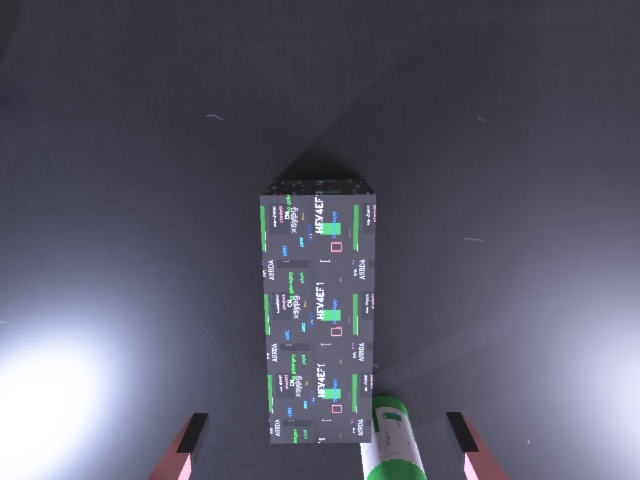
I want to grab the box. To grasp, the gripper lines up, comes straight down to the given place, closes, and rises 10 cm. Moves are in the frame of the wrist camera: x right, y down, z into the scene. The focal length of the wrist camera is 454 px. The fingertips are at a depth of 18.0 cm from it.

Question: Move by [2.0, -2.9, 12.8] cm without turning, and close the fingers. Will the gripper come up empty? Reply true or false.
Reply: true

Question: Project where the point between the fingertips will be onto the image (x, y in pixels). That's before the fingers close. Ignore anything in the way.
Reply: [354, 301]
